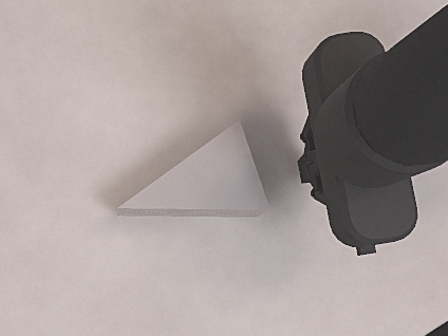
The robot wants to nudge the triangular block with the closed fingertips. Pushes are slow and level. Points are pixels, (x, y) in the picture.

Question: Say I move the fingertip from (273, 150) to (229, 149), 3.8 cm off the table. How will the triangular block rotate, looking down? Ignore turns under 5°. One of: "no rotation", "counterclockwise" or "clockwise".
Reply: counterclockwise
